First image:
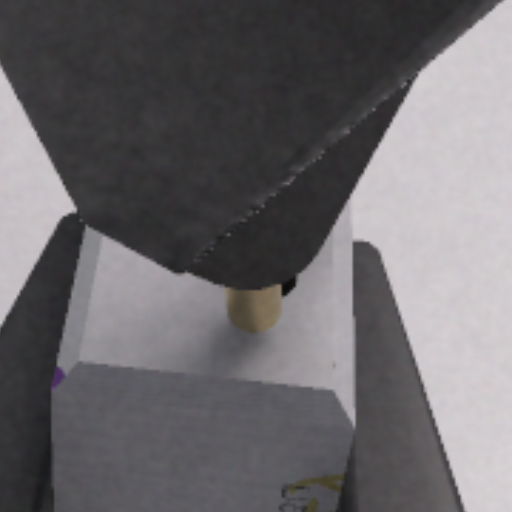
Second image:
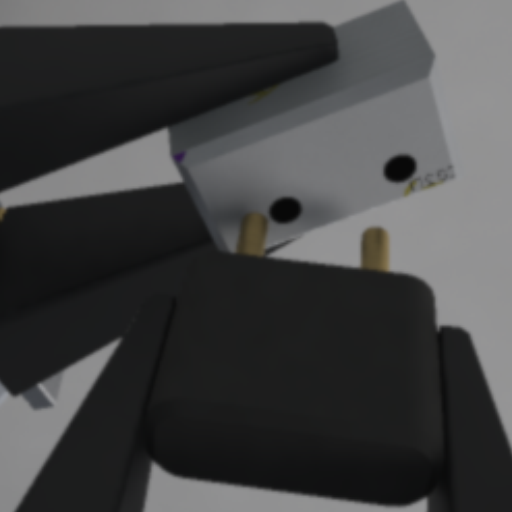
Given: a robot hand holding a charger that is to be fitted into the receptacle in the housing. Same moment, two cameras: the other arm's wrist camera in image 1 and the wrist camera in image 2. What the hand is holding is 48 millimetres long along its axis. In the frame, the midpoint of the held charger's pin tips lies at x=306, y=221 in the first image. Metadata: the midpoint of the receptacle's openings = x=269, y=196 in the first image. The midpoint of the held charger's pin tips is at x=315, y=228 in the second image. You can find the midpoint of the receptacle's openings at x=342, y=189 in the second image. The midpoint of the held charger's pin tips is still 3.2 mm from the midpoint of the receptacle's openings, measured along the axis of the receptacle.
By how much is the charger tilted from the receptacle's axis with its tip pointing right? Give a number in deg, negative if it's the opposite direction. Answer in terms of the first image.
+6

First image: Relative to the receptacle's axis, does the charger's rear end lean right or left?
left

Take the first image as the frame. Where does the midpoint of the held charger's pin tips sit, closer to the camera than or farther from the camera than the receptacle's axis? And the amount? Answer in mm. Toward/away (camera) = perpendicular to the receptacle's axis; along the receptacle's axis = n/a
5.8 mm closer

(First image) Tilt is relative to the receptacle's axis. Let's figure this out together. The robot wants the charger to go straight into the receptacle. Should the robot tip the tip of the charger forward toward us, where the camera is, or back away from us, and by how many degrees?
Forward toward us, 12 degrees.

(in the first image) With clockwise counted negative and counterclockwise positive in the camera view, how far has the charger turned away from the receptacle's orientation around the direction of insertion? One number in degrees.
-24°

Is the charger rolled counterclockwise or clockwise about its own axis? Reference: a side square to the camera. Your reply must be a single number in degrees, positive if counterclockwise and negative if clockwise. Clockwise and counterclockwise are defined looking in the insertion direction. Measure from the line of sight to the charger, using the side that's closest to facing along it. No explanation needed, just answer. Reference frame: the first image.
-26
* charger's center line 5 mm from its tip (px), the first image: x=305, y=186
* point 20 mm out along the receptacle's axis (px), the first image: x=293, y=11
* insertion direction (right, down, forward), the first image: [-0.02, 0.75, 0.66]
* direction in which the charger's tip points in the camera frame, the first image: [0.12, 0.61, 0.78]
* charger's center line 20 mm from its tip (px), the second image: x=306, y=311
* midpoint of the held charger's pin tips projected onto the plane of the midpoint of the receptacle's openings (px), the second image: x=311, y=216
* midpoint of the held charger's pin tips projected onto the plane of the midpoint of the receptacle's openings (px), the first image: x=301, y=248

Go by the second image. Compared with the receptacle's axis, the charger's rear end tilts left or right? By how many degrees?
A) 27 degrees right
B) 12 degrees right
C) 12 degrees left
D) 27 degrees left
C
